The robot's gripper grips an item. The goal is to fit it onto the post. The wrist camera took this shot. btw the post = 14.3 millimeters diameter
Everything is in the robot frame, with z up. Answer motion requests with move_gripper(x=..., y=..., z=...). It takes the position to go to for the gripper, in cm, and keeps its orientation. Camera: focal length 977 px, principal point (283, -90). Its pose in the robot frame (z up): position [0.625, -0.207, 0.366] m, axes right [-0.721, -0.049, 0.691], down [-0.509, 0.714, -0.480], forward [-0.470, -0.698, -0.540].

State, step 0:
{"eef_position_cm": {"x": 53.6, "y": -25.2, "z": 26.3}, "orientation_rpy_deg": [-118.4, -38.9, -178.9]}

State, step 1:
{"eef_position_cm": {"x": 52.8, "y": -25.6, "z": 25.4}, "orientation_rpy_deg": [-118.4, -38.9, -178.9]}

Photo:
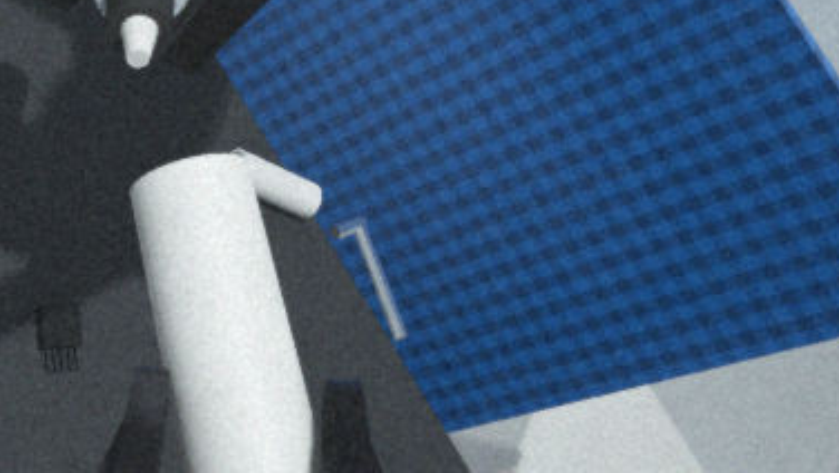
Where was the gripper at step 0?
{"x": 53.6, "y": -25.2, "z": 26.3}
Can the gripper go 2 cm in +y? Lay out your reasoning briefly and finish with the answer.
Now at {"x": 52.8, "y": -25.6, "z": 25.4}
Move by {"x": 0.0, "y": 2.0, "z": 0.0}
x: 52.8 + 0.0 = 52.8
y: -25.6 + 2.0 = -23.6
z: 25.4 + 0.0 = 25.4
So: move_gripper(x=52.8, y=-23.6, z=25.4)
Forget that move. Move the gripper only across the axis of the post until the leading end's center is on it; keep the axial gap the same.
move_gripper(x=53.4, y=-25.4, z=24.7)
